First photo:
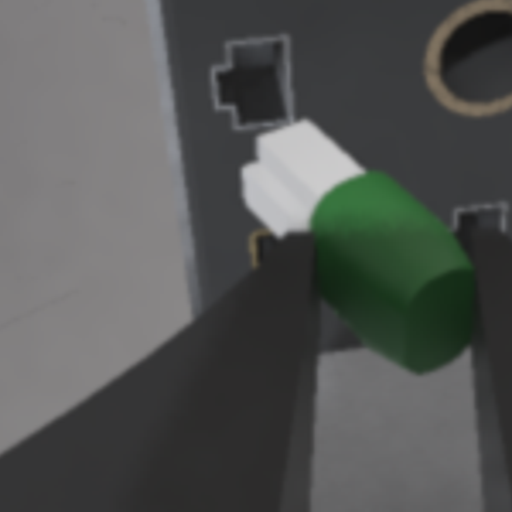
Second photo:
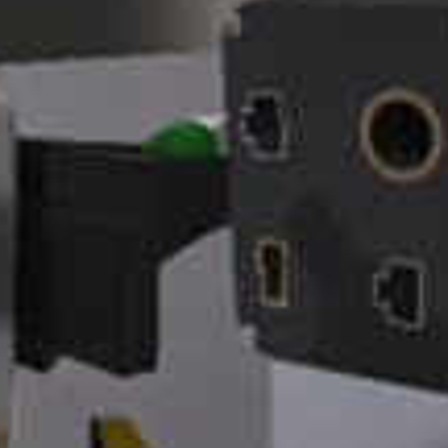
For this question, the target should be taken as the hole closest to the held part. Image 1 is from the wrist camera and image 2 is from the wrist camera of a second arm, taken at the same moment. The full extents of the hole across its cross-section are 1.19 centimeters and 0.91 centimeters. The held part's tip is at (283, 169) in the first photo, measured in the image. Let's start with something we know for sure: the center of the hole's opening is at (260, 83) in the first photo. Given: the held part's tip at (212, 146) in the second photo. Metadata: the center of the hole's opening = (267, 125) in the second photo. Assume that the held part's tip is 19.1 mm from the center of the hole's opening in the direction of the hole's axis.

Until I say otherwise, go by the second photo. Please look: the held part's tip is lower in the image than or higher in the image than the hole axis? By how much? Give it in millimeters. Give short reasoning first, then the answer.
Tip at (212, 146), hole at (267, 125)
Gap along the axis ≈ 19.1 mm
Pushed straight in, it lands at (269, 128)
Its miss has a component of 3.4 px down in the image
Scale that way ≈ 5.02 px/mm
Offset = 3.4 / 5.02 = 0.7 mm
Answer: Lower, 0.7 mm
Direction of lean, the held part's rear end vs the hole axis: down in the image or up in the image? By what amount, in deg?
Down, 7°
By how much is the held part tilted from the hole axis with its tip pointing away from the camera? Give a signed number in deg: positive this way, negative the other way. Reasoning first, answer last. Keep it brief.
If it were straight, the held part would be seen about 39° from end-on
It's seen about 19° from end-on
Its rear end leans 39 - 19 = 20° towards the camera, so its tip points away from the camera
Answer: 20
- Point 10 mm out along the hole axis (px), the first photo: (270, 124)
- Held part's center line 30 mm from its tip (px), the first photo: (429, 310)
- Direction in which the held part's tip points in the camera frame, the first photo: [-0.53, -0.56, 0.64]
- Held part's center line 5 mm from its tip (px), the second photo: (205, 152)
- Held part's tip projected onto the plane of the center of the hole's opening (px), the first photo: (263, 87)
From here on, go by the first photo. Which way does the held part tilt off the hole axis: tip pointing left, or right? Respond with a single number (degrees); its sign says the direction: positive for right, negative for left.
-22
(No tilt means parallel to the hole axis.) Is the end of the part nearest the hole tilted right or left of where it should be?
left
